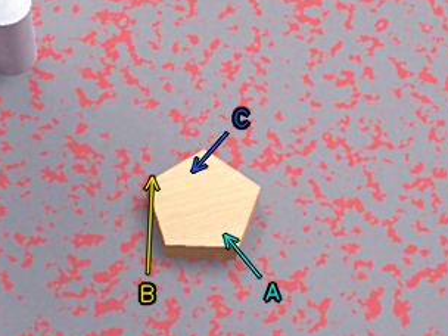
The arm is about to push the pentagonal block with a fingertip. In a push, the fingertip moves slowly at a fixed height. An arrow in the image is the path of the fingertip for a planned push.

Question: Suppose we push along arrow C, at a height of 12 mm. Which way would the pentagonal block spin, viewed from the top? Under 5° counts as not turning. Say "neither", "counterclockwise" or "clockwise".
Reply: counterclockwise
